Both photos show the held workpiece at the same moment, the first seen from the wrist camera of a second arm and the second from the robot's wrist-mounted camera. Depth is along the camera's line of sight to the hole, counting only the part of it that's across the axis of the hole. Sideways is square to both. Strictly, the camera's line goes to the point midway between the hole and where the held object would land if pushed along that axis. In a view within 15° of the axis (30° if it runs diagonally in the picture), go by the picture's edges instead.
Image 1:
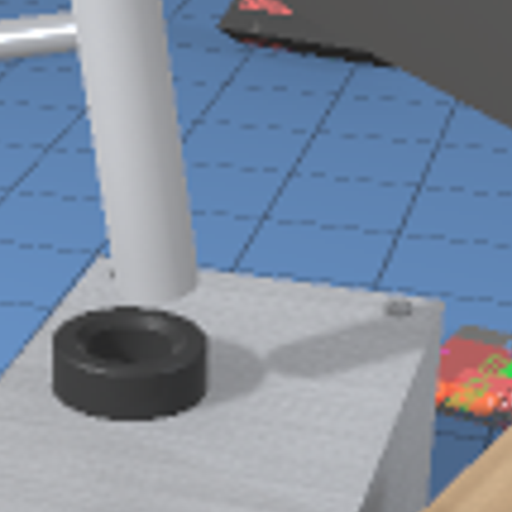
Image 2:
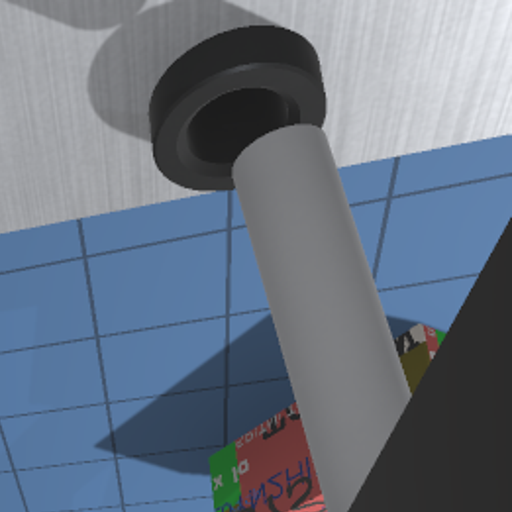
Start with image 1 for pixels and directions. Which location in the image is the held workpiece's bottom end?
(157, 283)
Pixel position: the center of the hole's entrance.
(130, 338)
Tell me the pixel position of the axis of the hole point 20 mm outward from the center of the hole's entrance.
(132, 190)
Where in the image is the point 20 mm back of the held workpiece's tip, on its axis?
(136, 135)
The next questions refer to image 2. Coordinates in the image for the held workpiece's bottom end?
(278, 157)
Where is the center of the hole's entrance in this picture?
(237, 133)
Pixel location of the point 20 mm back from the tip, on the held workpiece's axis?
(322, 300)
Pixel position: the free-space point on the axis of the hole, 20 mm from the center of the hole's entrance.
(254, 257)
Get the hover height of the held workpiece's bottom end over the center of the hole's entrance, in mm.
10
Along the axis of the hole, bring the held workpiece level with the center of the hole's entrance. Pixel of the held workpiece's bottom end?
(269, 98)
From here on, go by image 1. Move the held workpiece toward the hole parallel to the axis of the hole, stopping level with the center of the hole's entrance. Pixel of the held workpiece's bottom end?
(156, 353)
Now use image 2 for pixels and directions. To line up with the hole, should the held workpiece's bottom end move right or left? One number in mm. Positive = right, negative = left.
-4
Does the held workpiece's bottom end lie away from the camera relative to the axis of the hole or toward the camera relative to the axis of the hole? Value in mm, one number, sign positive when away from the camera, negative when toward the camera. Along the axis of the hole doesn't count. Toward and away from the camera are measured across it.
-4
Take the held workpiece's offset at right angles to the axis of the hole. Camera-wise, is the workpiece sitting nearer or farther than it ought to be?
nearer
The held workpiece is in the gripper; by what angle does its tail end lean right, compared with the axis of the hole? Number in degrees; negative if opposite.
5.7
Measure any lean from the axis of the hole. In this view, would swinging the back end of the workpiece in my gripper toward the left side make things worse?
No
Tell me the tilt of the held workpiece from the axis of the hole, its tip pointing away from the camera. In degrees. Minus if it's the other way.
-7.7
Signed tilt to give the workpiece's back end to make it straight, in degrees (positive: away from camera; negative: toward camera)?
-7.7°
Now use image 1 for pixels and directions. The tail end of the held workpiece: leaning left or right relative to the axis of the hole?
left
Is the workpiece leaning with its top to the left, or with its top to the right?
Top to the left
